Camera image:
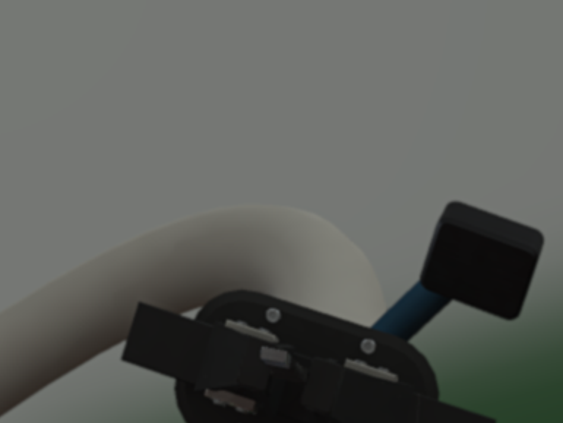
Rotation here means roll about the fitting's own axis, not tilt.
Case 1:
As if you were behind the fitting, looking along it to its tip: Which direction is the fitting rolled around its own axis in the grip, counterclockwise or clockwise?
clockwise

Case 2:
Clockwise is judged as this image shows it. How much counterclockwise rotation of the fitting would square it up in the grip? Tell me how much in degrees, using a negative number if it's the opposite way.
-8

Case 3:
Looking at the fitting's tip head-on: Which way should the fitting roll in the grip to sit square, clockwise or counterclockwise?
clockwise
